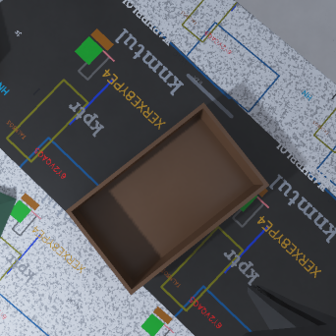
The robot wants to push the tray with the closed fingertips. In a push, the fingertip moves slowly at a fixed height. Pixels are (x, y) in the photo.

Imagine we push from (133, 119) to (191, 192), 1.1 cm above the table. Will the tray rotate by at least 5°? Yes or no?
Yes
